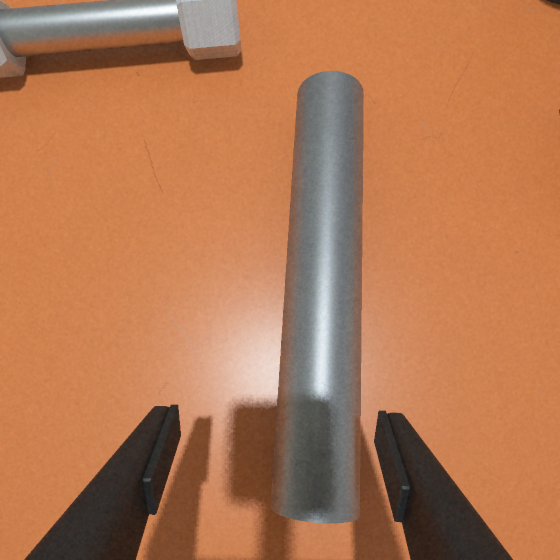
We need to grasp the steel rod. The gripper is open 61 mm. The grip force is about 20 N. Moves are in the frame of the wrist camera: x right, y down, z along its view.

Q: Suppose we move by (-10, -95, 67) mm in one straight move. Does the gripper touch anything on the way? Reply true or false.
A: true

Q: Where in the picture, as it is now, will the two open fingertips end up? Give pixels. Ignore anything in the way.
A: (194, 171) and (322, 174)

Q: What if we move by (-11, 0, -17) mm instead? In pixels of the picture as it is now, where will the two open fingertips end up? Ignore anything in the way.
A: (123, 441) and (349, 448)

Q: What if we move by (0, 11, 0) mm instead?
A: (180, 454) and (375, 460)

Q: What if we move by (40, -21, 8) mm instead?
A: (305, 349) and (490, 354)
